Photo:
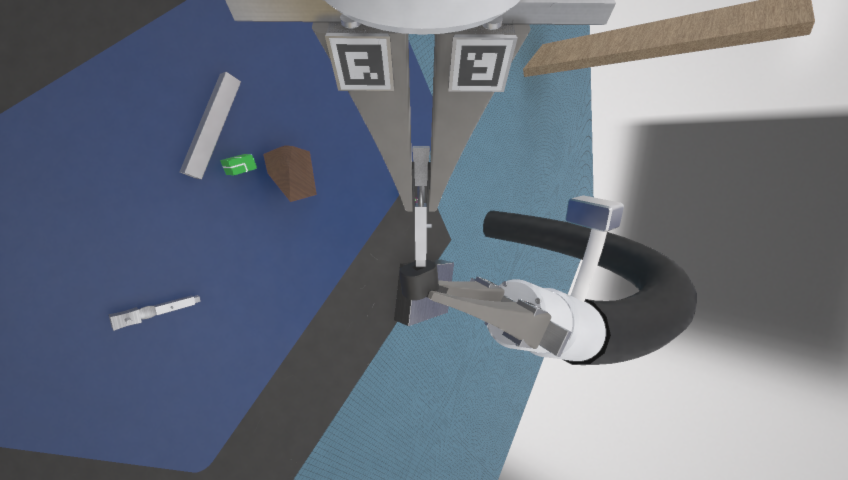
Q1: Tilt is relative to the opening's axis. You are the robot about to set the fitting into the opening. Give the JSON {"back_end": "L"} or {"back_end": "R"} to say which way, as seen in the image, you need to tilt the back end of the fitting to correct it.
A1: {"back_end": "L"}
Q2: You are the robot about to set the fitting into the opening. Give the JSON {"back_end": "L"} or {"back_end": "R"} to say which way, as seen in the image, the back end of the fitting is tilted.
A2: {"back_end": "R"}
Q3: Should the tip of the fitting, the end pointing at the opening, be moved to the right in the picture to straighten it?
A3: Yes
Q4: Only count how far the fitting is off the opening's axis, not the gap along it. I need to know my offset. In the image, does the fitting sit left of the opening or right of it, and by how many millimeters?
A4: Right of it, 2 mm
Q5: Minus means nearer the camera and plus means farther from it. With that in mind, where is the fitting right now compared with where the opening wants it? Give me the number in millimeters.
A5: -3 mm
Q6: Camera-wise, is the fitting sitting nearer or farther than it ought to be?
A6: nearer
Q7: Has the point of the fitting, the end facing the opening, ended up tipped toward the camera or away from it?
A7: Toward the camera
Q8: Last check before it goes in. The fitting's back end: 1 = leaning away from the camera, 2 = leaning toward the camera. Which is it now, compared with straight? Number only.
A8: 1
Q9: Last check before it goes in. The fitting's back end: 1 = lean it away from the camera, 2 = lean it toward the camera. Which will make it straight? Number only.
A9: 2
